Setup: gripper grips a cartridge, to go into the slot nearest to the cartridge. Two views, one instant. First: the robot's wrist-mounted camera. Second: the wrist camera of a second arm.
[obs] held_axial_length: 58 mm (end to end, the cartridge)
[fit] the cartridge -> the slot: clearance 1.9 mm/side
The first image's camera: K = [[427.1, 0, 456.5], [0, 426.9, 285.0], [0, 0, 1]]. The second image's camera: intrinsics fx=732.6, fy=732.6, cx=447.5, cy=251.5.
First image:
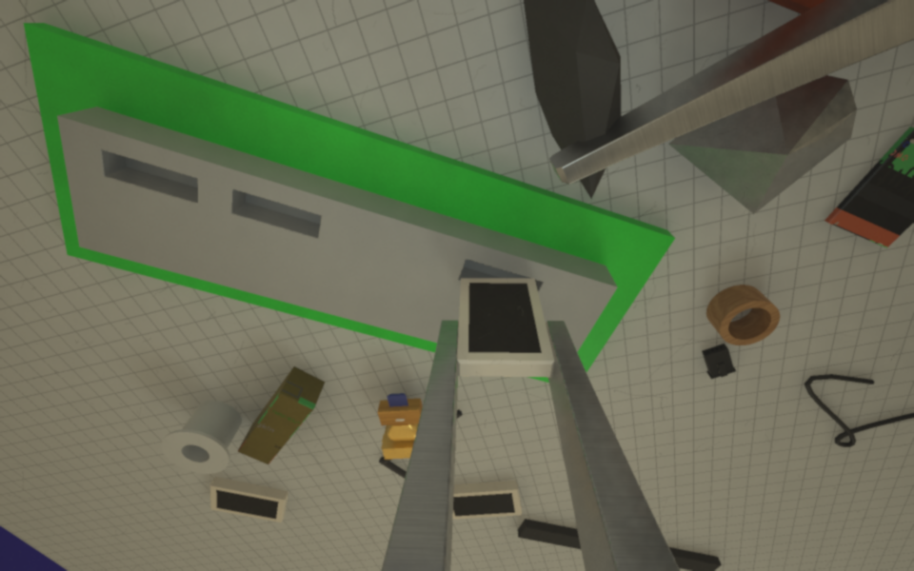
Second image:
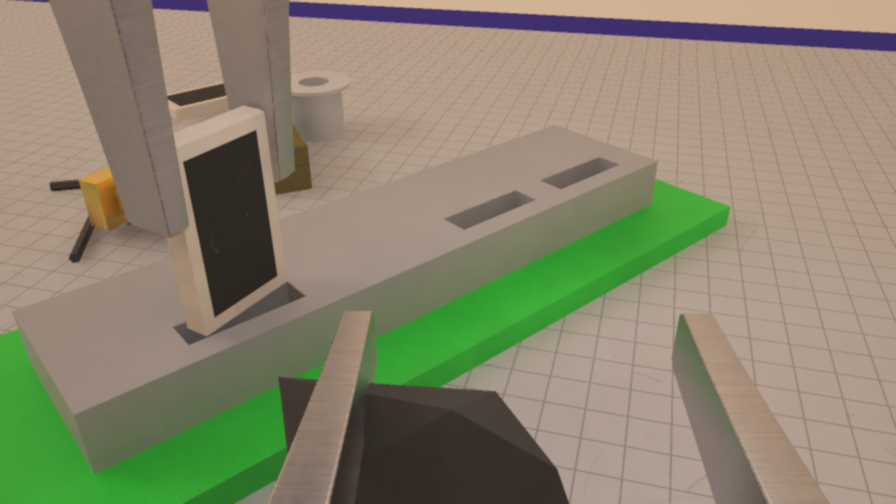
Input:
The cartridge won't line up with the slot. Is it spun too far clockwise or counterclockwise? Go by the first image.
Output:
It's spun 19° too far counterclockwise.

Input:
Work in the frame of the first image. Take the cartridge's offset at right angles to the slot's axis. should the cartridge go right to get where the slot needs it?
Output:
yes

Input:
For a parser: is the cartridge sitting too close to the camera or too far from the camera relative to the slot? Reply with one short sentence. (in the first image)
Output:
It is too far from the camera.
